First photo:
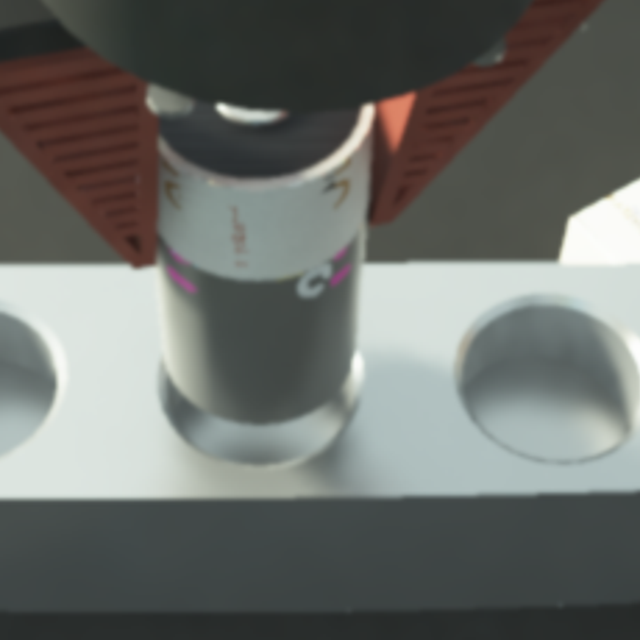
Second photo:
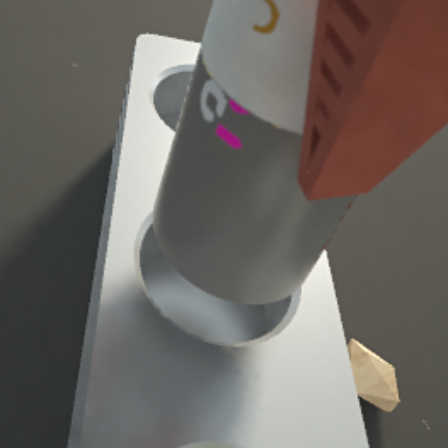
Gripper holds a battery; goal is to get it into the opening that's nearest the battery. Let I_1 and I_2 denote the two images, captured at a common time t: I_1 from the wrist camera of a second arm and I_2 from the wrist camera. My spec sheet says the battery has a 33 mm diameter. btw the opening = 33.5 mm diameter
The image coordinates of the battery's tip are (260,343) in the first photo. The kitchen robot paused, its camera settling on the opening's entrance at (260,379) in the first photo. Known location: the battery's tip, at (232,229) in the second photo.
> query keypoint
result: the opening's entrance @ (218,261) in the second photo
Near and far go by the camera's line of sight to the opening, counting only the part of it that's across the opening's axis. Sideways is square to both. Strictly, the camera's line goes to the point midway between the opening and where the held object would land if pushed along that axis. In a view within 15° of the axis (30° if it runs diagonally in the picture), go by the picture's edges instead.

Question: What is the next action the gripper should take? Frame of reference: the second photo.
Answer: It's lined up and straight, so push it straight in.
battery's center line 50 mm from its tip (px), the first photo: (257,149)
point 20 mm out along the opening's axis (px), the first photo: (259,313)
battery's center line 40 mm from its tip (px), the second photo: (302,70)
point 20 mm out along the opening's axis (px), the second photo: (245,200)
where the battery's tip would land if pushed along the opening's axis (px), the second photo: (218,261)
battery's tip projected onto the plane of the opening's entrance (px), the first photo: (260,379)
